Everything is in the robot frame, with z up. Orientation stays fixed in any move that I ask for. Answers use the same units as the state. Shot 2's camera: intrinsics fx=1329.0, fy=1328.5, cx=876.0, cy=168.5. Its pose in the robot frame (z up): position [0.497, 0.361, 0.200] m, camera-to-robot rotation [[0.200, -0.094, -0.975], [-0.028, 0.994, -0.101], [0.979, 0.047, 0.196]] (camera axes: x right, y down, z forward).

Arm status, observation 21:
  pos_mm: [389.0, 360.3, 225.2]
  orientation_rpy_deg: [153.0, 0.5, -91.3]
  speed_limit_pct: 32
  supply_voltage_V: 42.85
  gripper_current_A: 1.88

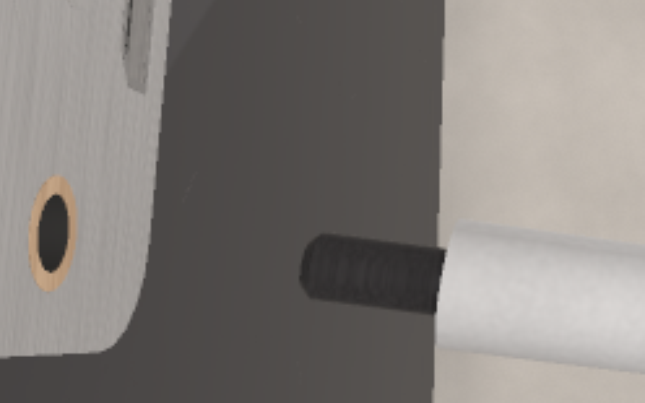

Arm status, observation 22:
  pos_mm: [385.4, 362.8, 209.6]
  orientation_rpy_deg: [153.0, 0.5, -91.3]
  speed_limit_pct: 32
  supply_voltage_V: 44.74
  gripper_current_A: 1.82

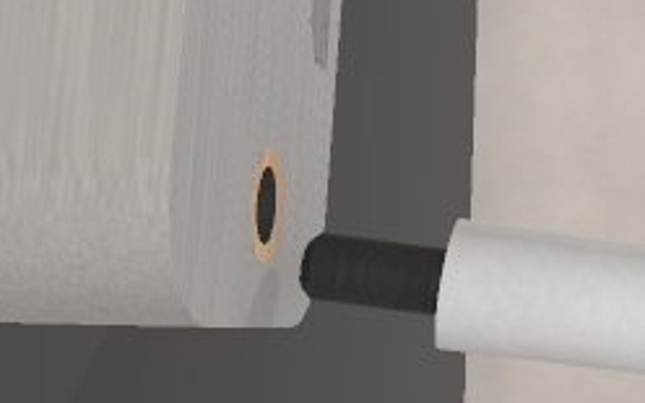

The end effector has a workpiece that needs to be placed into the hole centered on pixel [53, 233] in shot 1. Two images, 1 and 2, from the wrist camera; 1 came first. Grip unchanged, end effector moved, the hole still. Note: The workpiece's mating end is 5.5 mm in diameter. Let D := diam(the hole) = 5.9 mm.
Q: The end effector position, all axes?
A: [385.4, 362.8, 209.6]
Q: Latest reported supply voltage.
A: 44.74 V
